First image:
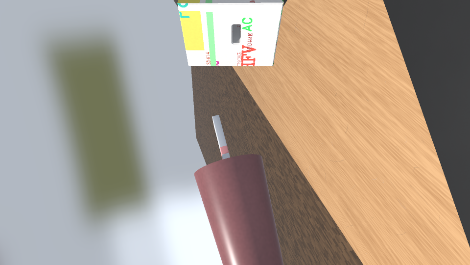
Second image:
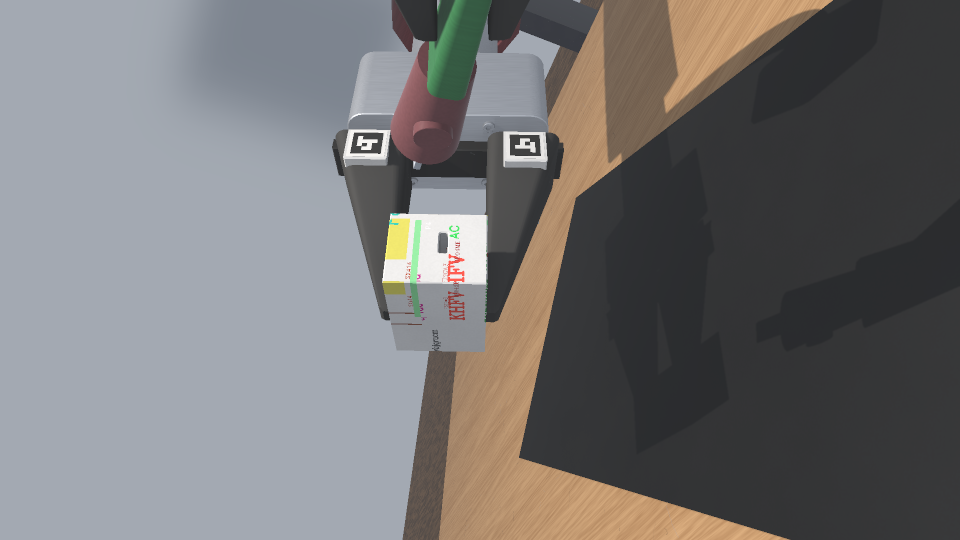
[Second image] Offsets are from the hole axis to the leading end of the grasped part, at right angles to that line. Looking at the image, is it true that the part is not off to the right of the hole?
Yes
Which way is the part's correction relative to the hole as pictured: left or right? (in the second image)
Right
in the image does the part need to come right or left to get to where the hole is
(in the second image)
right
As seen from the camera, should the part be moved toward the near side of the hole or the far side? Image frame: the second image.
near
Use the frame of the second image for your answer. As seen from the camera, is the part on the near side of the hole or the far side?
far
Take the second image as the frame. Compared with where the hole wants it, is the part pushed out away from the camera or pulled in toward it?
Pushed out
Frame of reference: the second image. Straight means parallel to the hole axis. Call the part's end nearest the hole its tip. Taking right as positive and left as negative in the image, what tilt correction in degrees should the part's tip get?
13°
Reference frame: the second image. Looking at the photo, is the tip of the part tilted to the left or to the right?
To the left.
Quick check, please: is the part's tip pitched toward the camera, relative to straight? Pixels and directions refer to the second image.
No
